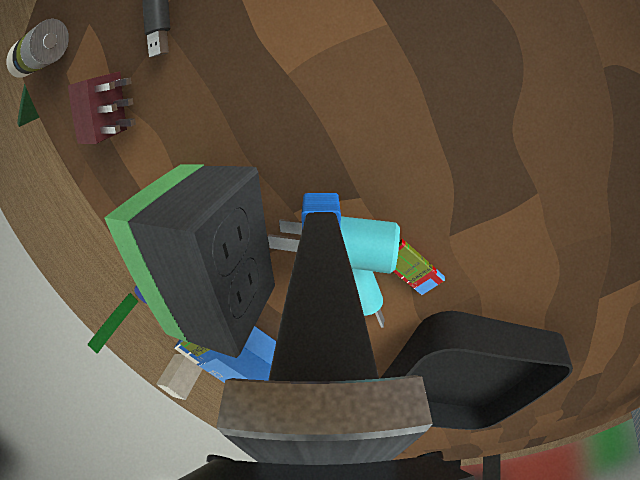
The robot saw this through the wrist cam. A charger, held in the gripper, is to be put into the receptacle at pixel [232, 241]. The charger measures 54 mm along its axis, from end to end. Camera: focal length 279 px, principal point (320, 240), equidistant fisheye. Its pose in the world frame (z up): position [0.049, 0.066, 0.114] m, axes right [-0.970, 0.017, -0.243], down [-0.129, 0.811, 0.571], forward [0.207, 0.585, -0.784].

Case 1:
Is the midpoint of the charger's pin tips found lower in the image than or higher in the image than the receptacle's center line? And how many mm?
6 mm higher

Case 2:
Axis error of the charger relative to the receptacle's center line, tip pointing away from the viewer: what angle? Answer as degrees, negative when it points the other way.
1.7

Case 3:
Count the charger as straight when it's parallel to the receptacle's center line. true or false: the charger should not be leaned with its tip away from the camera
true

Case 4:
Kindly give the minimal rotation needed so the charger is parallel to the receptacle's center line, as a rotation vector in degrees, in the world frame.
[0, -1, -1]

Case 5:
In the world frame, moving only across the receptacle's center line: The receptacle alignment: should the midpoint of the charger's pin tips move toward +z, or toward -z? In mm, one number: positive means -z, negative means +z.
-14

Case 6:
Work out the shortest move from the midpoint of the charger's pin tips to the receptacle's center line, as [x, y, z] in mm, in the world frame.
[0.0, -2.8, 13.6]

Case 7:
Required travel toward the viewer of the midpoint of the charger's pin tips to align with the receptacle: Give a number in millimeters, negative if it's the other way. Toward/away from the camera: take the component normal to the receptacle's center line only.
12

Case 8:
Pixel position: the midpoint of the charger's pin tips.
(274, 232)

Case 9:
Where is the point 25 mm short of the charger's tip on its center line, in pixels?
(329, 239)

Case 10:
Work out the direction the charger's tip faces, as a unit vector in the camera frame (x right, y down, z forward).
[-0.96, -0.12, 0.24]

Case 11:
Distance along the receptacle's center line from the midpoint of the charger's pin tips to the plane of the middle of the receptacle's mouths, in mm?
13 mm

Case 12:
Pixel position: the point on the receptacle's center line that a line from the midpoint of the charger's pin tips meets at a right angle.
(261, 245)

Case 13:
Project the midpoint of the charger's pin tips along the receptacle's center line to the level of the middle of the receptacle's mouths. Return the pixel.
(247, 229)
